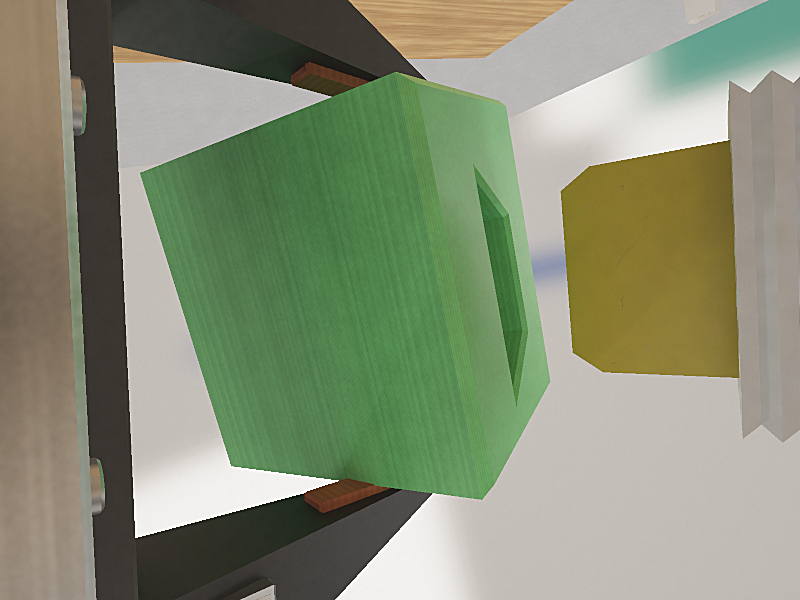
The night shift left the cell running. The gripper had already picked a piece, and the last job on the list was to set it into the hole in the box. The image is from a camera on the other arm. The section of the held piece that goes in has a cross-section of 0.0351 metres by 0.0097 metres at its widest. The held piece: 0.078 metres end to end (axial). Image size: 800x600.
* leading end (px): (572, 271)
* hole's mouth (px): (508, 282)
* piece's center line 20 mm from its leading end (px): (699, 262)
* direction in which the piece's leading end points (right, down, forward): [-0.83, 0.03, 0.56]

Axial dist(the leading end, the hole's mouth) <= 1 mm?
no
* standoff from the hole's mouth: 11.3 mm
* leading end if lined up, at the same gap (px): (569, 275)
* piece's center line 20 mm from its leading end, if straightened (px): (699, 256)
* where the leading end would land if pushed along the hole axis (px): (512, 278)

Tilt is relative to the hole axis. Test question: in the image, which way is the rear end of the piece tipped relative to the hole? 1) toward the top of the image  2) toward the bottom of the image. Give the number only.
2

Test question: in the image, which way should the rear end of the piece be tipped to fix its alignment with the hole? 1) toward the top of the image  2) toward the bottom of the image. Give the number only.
1

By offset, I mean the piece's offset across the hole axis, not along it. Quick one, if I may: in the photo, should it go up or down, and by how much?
Down, 0.6 mm

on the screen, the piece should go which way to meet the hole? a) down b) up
a

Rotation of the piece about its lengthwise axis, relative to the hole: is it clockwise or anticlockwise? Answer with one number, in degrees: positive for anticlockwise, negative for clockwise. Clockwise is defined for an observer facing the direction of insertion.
-8

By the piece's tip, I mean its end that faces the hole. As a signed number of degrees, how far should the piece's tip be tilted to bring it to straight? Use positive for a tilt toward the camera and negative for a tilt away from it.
+3°

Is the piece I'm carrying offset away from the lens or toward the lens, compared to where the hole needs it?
It's offset away from the lens.

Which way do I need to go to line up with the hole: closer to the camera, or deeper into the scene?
Closer to the camera.
